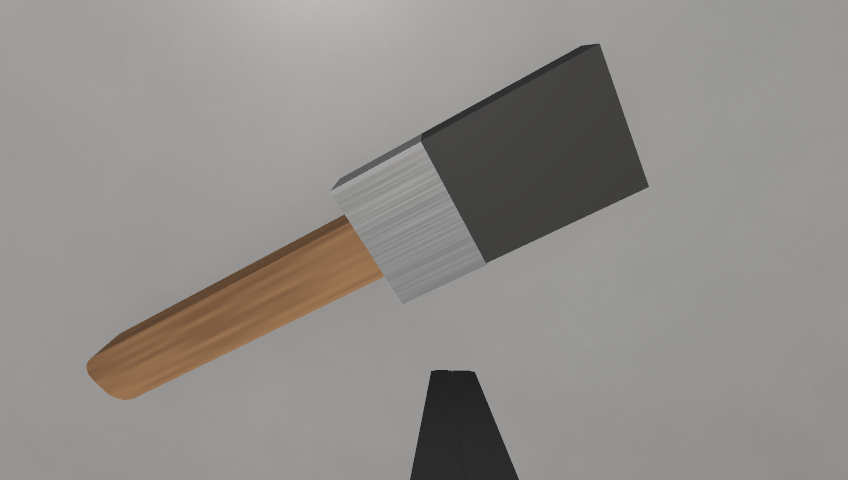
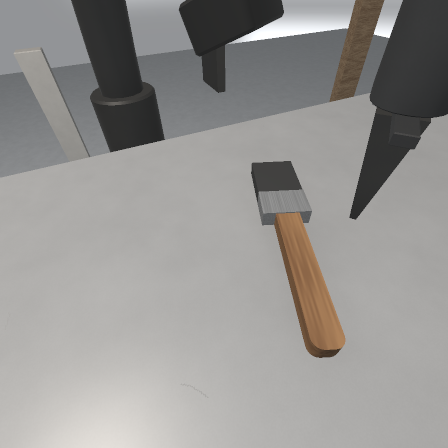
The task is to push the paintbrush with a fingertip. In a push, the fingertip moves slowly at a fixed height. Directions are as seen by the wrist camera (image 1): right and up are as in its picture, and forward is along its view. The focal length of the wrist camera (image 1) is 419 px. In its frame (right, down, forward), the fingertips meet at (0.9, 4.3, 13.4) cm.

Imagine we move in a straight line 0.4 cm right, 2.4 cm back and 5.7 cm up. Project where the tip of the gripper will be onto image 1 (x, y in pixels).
(474, 186)

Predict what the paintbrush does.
It slides, and turns counterclockwise by about 15° (seen from above).

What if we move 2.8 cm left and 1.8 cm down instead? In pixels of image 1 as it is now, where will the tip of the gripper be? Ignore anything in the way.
(366, 431)

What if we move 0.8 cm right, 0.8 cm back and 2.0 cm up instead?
(481, 315)
